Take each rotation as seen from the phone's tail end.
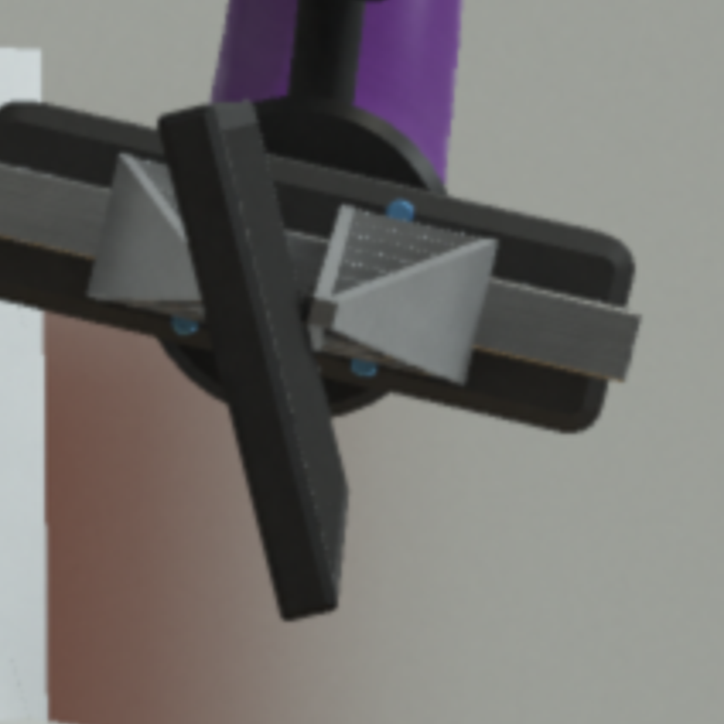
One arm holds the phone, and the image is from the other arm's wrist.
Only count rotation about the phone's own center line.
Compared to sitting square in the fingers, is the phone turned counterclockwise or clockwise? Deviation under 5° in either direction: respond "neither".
Clockwise
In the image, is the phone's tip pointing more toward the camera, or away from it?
Toward
